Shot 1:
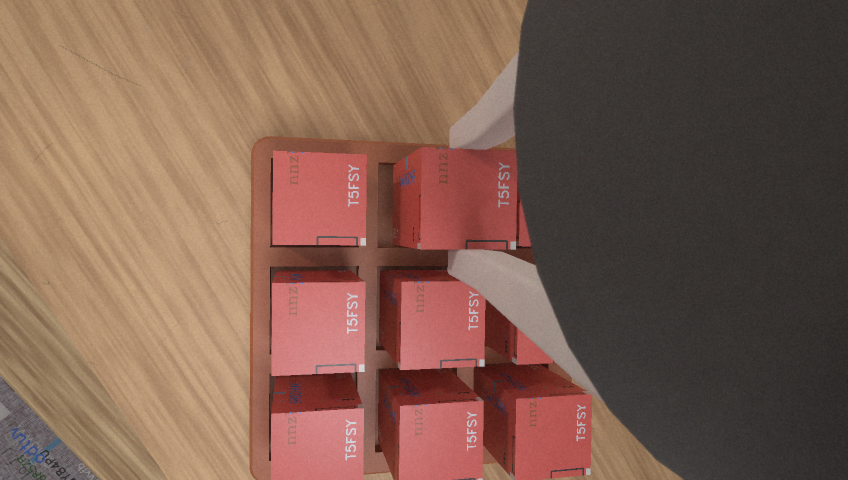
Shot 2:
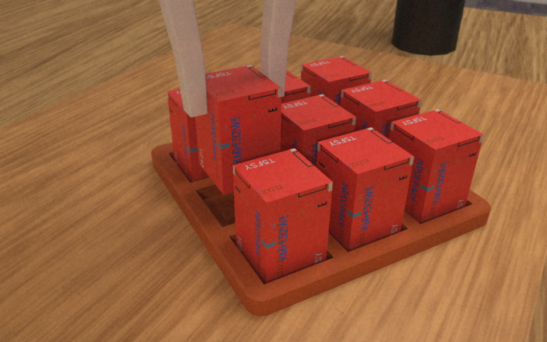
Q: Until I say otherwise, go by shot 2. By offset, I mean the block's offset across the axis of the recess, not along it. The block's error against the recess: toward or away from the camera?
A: Away
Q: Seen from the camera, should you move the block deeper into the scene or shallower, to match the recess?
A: Shallower
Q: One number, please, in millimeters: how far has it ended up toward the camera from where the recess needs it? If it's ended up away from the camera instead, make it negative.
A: -1.1 mm
